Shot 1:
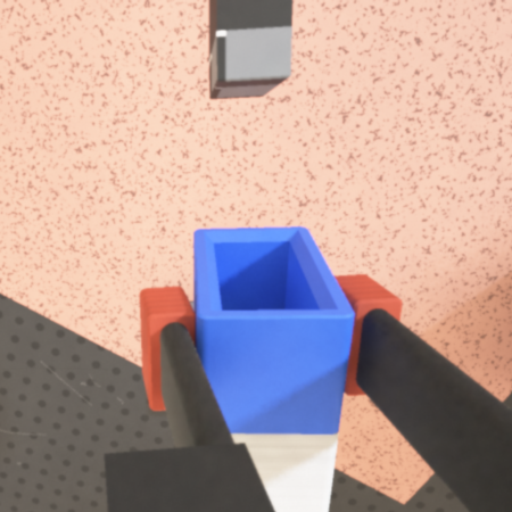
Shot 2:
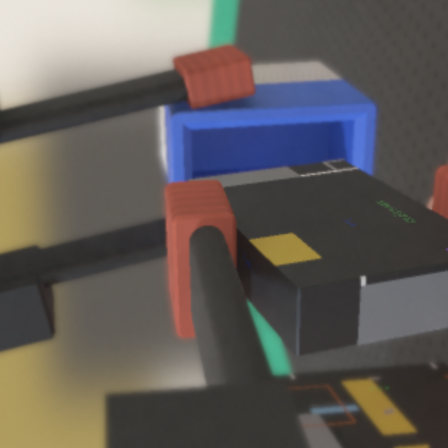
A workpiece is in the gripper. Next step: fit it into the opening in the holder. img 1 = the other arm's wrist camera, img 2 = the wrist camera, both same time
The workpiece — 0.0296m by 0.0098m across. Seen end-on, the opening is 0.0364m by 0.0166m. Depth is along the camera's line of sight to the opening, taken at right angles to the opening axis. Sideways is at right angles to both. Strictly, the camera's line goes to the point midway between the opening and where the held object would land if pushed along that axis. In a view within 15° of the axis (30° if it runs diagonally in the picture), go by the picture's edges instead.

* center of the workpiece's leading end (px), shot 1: (243, 90)
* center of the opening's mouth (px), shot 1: (260, 264)
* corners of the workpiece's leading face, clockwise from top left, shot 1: (217, 81), (291, 77), (264, 96), (209, 99)
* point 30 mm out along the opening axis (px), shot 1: (269, 100)
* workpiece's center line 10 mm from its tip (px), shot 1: (244, 21)
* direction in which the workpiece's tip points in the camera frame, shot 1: [0.04, 0.96, 0.27]
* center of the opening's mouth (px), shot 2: (274, 163)
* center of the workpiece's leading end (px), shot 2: (266, 194)
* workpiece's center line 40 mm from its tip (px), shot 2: (382, 287)
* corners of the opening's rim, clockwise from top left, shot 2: (191, 131), (357, 122), (353, 193), (193, 203)
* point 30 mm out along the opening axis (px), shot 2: (306, 212)
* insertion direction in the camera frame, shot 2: [-0.07, -0.38, 0.92]
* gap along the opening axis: 32.8 mm
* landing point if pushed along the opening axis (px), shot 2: (238, 143)
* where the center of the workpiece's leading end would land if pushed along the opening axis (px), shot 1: (237, 281)
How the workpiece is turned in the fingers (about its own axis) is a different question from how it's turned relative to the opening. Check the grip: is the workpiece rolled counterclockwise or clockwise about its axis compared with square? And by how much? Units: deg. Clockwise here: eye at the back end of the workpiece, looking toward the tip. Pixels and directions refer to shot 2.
0°
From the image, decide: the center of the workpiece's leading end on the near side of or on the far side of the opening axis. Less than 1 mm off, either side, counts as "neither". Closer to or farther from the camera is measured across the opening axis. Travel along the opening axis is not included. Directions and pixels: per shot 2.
near side
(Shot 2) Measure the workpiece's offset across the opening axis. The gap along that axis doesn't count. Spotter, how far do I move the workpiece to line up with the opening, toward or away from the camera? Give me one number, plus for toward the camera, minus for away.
-8.4 mm
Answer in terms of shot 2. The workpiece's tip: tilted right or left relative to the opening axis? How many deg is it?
left, 11°
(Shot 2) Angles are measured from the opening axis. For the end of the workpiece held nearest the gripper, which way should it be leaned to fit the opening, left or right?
left
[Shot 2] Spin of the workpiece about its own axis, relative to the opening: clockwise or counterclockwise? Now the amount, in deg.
0°
